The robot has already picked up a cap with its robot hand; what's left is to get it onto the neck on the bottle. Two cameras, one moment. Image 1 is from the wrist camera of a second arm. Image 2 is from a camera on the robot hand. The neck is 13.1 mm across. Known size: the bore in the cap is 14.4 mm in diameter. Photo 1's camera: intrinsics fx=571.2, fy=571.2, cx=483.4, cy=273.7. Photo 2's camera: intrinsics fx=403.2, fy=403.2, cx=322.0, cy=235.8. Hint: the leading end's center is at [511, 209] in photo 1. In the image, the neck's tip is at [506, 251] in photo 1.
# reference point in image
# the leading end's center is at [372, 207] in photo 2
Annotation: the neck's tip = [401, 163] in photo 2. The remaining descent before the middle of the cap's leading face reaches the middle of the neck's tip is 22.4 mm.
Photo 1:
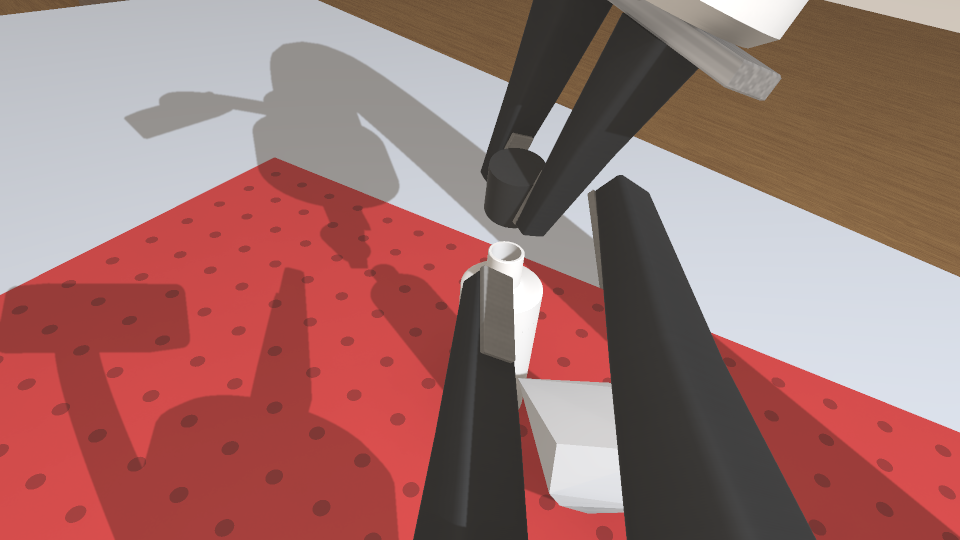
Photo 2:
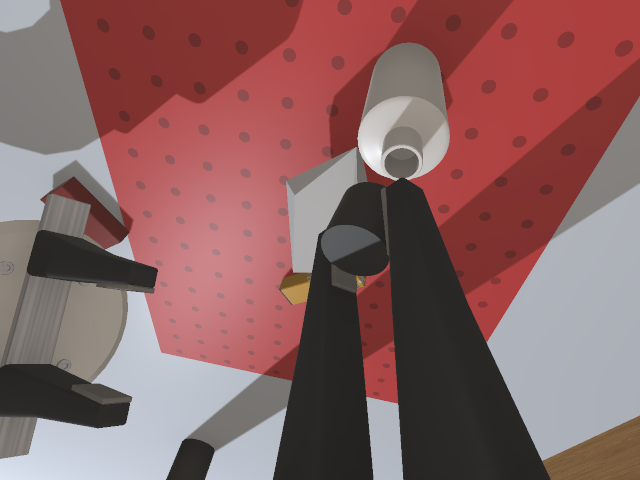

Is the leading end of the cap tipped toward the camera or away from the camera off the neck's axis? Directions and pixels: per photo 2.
toward

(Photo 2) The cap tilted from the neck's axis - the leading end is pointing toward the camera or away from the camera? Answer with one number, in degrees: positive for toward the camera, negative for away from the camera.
5

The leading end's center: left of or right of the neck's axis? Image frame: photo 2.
left

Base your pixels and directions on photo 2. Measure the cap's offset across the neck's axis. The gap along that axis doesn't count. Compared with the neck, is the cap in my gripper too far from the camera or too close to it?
It's too far from the camera.

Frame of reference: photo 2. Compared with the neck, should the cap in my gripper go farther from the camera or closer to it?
It should go closer to the camera.

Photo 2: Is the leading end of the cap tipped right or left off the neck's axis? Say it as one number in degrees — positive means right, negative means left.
10

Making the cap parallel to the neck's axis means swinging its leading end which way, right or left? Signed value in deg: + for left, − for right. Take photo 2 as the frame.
10
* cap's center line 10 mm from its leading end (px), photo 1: [515, 185]
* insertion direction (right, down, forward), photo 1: [-0.08, 0.77, 0.63]
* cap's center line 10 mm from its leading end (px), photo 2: [362, 231]
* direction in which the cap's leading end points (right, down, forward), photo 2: [0.34, -0.67, 0.66]
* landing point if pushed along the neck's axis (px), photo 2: [378, 166]
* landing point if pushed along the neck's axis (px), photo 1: [503, 263]

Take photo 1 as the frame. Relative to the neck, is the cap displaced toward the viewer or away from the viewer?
Toward the viewer

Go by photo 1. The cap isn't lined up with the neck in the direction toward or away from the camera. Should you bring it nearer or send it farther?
Farther
